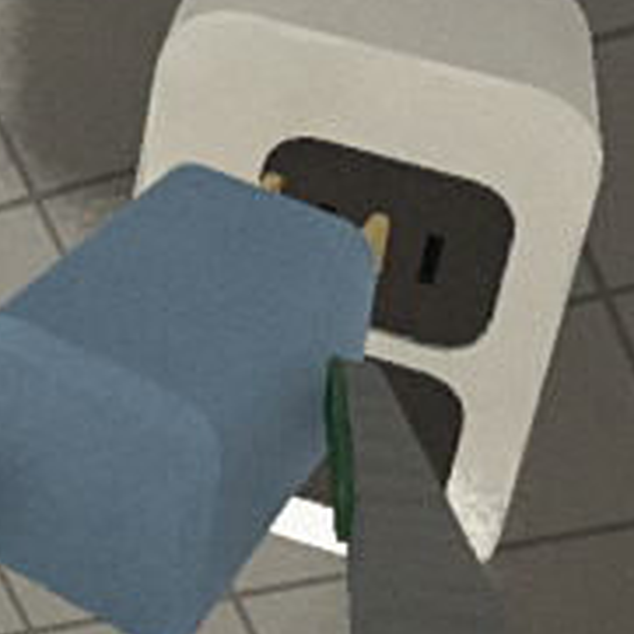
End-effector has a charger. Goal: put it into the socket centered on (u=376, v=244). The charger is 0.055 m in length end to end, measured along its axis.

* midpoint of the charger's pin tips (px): x=325, y=219
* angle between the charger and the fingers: 30°
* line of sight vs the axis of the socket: 36°
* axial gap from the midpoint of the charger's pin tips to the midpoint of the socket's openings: 0.0089 m
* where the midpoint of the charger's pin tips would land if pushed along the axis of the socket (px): x=334, y=173
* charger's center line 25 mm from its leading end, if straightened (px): x=297, y=376
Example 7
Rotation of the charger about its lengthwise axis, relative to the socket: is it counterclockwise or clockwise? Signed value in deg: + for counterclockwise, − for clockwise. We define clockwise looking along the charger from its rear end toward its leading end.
+5
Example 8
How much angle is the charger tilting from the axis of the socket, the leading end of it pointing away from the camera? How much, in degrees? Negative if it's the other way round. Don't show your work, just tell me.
+7
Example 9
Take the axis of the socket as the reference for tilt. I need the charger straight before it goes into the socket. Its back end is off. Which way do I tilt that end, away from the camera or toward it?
Away from the camera.
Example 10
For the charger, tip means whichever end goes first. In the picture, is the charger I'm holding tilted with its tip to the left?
No
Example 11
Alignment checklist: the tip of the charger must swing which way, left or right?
left
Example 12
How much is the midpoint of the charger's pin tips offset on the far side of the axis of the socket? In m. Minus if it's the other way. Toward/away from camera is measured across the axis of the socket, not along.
-0.0082
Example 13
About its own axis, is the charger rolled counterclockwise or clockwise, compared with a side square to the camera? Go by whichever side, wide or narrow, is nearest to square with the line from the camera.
counterclockwise
